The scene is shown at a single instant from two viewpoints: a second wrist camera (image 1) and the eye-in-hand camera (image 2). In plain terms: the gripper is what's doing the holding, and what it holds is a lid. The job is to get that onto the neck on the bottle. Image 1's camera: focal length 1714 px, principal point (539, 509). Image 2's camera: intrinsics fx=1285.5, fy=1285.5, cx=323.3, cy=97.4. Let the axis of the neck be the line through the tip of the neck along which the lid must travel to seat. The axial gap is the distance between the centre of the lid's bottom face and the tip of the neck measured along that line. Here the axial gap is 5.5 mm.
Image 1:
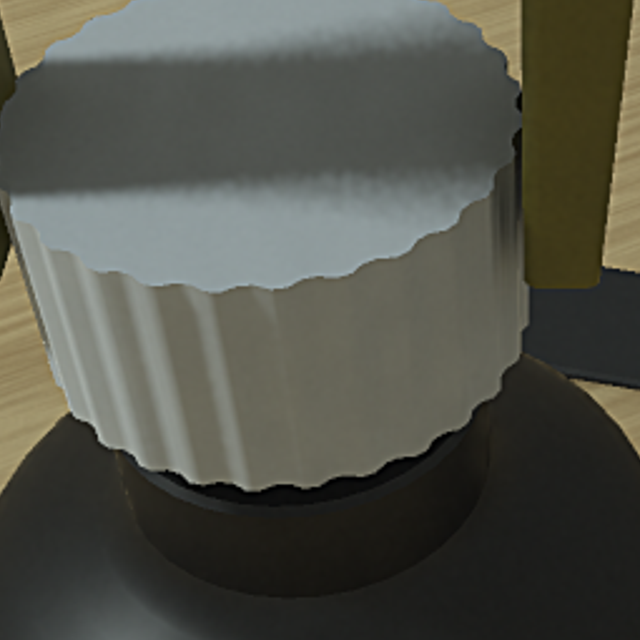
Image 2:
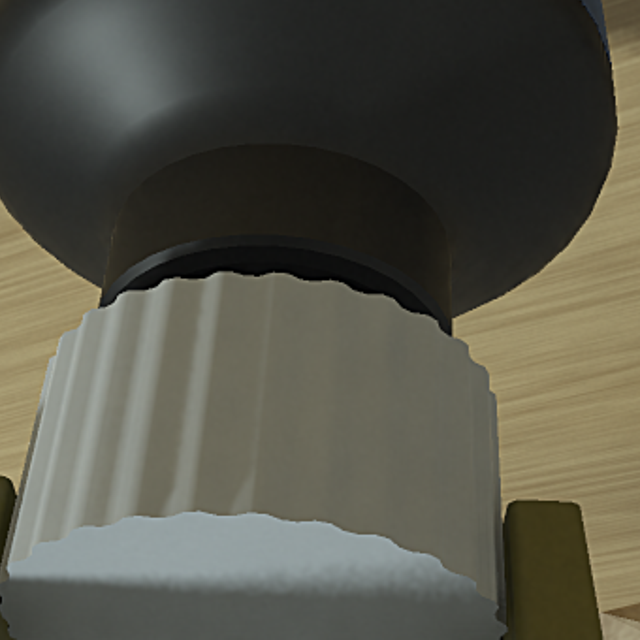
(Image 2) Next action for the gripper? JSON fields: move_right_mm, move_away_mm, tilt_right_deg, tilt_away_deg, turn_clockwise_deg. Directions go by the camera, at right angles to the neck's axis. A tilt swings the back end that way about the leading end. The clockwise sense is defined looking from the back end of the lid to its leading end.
{"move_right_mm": -0.2, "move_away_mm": 0.3, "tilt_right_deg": 0, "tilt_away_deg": 0, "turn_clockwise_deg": 0}
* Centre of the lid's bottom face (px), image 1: (290, 314)
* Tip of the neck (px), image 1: (295, 369)
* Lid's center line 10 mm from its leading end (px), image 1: (274, 211)
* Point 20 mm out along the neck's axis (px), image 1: (264, 163)
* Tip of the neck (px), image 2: (273, 351)
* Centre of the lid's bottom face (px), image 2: (271, 406)
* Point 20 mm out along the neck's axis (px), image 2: (253, 581)
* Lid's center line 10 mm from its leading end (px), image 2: (260, 522)
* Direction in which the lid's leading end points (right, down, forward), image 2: [0.05, -0.71, 0.70]
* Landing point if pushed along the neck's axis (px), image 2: (275, 349)
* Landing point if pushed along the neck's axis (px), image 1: (298, 366)
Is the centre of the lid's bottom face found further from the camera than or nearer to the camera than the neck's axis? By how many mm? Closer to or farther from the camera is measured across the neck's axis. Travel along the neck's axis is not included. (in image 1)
0.3 mm further
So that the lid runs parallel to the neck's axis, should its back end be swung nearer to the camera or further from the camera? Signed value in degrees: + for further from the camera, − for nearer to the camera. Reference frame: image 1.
0
